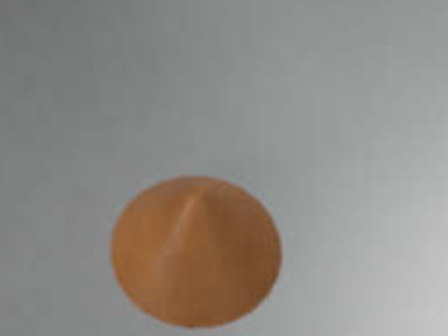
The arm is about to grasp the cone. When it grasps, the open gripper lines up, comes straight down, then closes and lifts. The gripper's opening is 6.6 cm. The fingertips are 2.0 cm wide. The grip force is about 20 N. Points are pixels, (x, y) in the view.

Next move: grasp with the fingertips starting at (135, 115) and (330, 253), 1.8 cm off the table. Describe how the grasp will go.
It slips out of the fingers as they lift.
